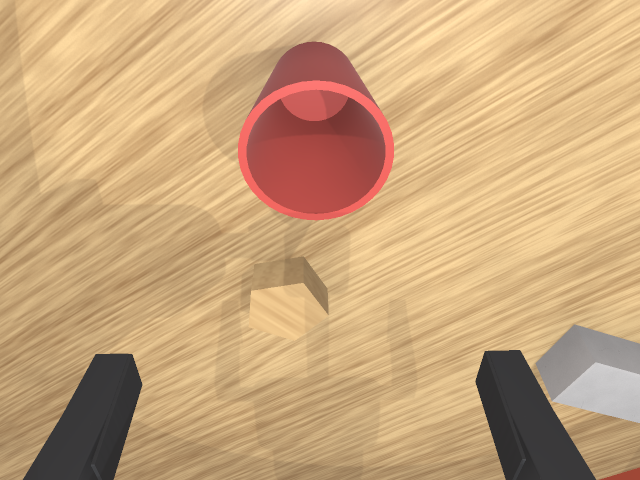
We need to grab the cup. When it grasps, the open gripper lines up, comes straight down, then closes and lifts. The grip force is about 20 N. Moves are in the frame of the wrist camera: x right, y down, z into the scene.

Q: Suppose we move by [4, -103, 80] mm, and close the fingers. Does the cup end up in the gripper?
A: Yes

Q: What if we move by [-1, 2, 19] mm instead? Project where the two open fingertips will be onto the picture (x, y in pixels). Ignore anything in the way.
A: [155, 361] and [457, 358]

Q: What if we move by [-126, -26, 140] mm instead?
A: [1, 259] and [176, 258]

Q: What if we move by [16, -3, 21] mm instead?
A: [211, 343] and [509, 340]

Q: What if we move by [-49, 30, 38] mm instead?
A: [37, 427] and [310, 424]

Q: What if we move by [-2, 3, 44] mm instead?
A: [174, 348] and [436, 345]

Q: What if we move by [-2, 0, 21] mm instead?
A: [154, 352] and [453, 350]

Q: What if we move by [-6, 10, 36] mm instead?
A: [157, 370] and [431, 368]

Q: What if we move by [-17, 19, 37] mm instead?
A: [126, 397] and [400, 394]
